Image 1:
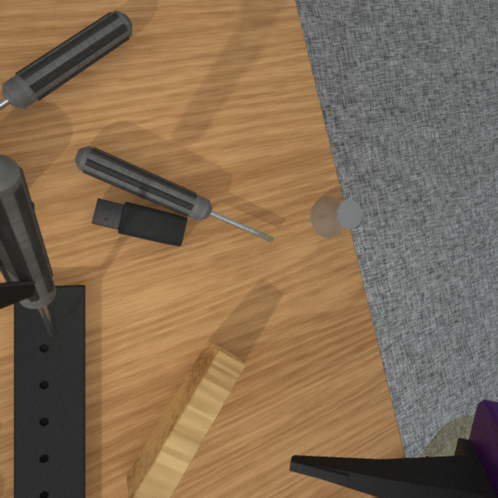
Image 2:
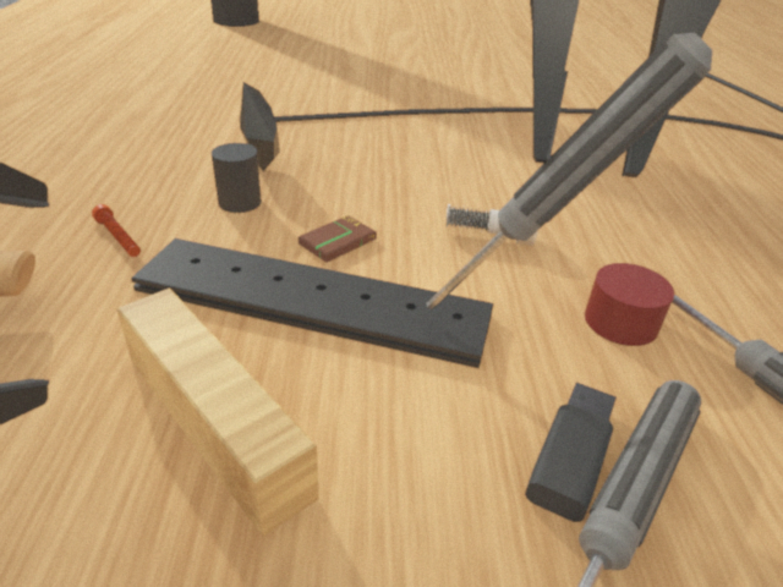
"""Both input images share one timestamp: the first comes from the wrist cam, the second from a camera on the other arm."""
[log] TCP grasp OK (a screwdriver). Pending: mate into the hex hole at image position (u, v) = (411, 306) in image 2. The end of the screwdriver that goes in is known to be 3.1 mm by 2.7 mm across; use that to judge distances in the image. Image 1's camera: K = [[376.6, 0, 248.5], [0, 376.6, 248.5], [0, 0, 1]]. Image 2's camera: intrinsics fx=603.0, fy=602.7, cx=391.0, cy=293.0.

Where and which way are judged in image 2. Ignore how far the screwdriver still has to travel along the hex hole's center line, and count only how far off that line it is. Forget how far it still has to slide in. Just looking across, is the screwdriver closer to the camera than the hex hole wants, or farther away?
closer
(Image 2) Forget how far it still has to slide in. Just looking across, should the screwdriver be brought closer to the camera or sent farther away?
farther away
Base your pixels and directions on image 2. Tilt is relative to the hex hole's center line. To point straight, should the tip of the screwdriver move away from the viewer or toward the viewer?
toward
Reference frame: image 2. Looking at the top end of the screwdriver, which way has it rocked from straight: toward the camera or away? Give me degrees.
Toward the camera, 4°
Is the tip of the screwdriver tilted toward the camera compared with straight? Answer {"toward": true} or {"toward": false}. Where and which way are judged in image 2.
{"toward": false}
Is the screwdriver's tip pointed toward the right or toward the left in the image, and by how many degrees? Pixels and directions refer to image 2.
Toward the left, 32°
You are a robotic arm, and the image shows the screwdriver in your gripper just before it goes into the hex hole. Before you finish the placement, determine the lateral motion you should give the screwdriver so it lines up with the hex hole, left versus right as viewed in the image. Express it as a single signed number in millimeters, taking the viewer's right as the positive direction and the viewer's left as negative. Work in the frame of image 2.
-6 mm
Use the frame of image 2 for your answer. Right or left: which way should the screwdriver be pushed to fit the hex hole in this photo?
It should be pushed to the left.
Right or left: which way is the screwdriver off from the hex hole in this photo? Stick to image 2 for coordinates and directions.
It's off to the right.
